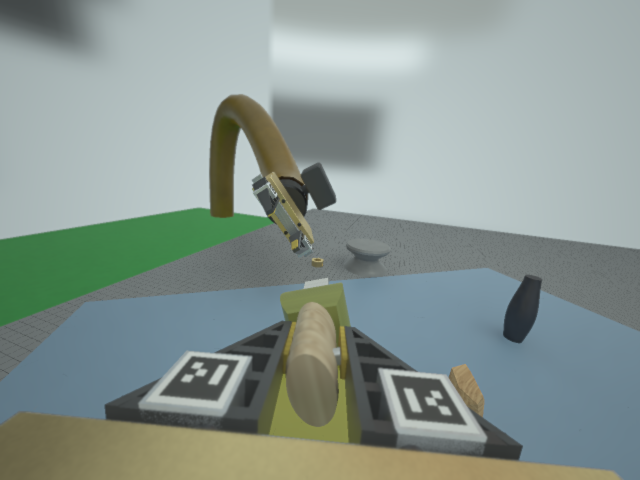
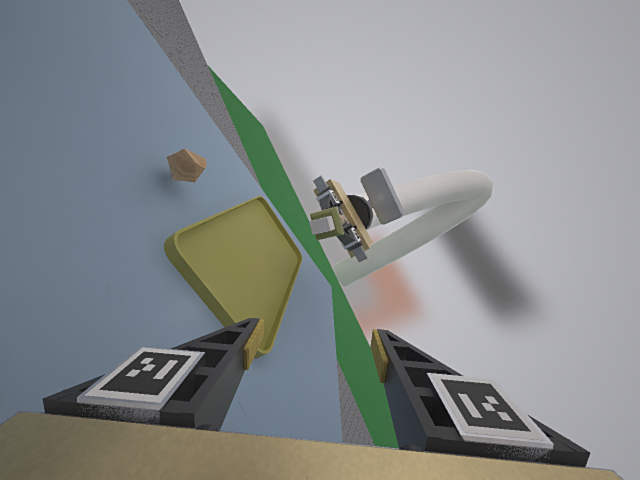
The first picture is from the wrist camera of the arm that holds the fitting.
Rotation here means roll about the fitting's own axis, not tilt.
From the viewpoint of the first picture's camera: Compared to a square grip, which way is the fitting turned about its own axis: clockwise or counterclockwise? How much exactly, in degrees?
Counterclockwise, 16°

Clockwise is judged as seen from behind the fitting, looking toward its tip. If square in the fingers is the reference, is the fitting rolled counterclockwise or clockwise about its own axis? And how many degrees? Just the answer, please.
Counterclockwise, 16°
